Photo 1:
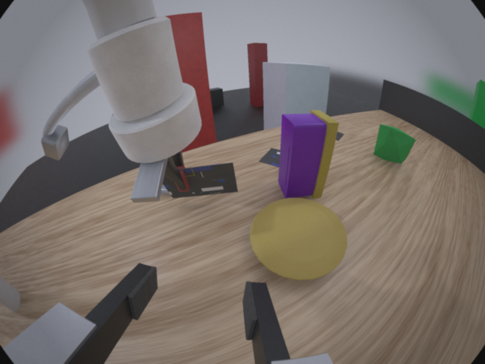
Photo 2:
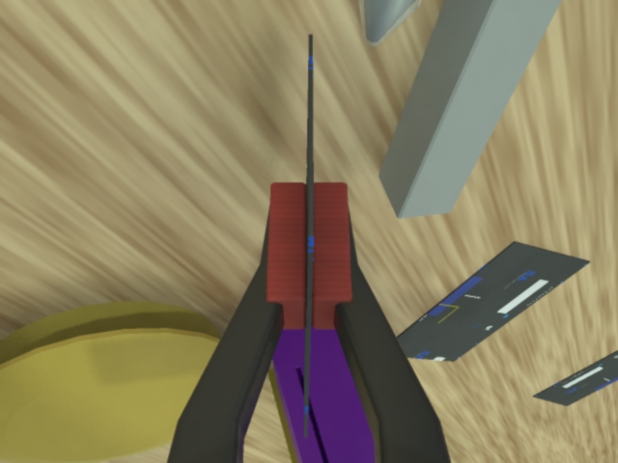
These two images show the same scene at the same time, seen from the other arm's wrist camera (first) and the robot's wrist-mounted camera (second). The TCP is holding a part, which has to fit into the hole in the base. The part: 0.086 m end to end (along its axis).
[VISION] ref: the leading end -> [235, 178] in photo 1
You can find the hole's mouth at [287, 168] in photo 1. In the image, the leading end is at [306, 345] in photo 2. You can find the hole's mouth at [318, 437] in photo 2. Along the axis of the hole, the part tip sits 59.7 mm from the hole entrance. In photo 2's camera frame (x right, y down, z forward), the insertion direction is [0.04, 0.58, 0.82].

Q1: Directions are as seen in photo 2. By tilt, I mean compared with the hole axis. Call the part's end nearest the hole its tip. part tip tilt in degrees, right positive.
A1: -3
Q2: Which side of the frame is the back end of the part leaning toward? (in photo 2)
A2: Right
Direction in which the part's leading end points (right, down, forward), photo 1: [0.99, -0.11, -0.01]
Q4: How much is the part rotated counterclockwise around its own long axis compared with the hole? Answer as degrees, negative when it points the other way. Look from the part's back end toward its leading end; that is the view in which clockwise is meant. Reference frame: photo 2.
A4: -16
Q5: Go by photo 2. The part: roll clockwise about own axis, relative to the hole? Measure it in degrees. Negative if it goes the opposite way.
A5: +16
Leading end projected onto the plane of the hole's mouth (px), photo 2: [312, 420]
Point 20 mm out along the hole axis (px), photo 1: [270, 169]
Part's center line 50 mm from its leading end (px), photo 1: [192, 183]
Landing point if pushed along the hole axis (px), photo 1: [286, 172]
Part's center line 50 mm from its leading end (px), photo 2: [308, 238]
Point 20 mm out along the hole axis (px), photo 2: [317, 416]
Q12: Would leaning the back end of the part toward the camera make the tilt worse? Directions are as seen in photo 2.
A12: No
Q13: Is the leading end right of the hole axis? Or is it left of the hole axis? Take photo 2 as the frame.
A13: Left
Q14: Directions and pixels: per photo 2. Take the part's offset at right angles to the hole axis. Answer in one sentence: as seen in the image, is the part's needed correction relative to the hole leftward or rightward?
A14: Its needed correction is rightward.
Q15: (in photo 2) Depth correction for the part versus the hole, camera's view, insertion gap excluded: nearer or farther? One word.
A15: nearer
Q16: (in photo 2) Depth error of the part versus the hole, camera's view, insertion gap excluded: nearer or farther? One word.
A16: farther
